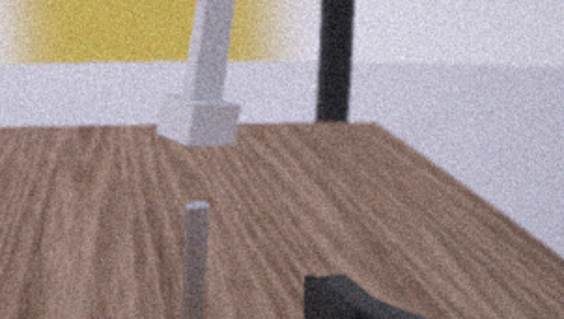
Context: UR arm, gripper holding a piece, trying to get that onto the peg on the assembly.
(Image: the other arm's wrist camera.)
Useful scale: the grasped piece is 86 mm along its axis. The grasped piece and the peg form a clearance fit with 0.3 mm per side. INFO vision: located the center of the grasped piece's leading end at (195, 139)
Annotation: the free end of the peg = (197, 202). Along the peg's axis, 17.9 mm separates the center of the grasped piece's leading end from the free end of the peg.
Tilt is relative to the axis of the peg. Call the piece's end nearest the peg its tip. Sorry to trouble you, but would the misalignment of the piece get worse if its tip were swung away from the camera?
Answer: No
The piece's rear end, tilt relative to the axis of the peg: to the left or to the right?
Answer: right
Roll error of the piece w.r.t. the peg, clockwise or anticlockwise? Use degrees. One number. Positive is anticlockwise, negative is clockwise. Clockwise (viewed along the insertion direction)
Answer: 16
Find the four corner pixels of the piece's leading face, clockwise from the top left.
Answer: (154, 133), (202, 133), (235, 145), (187, 146)
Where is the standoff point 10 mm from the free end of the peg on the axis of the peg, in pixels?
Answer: (198, 169)
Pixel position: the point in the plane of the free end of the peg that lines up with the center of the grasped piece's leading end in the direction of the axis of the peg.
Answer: (193, 200)
